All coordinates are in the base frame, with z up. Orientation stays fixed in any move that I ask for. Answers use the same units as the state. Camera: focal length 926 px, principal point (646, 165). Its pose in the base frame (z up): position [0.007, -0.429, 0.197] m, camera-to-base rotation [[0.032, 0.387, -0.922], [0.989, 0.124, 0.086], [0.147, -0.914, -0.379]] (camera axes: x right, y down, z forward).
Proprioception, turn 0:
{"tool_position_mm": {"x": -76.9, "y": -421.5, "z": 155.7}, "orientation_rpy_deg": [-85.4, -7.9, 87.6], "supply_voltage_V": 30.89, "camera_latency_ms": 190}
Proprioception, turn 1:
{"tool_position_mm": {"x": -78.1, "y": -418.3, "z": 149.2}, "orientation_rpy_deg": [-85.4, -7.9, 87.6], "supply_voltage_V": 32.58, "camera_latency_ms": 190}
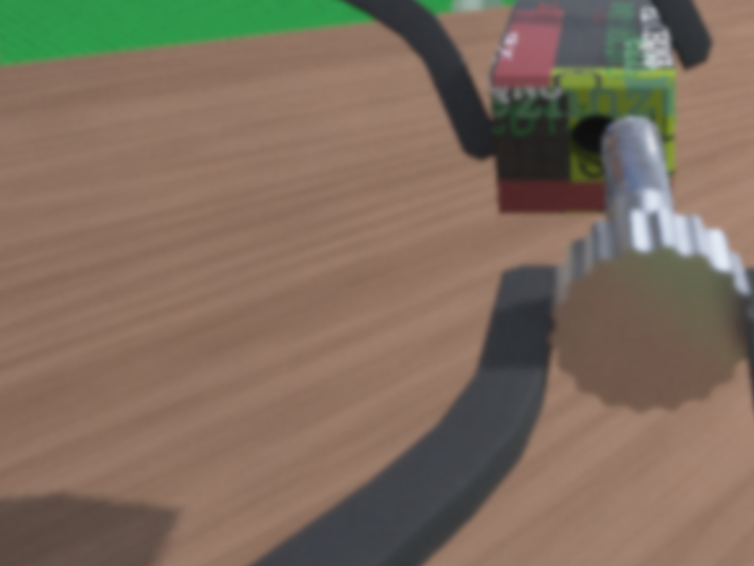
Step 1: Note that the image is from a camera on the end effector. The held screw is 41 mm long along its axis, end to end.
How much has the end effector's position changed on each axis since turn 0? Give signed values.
{"x": -1.2, "y": 3.2, "z": -6.5}
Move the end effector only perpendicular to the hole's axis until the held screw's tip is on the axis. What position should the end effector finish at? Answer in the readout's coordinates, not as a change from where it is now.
{"x": -78.6, "y": -422.4, "z": 143.2}
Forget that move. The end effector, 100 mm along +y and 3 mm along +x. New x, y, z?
{"x": -75.1, "y": -318.3, "z": 149.2}
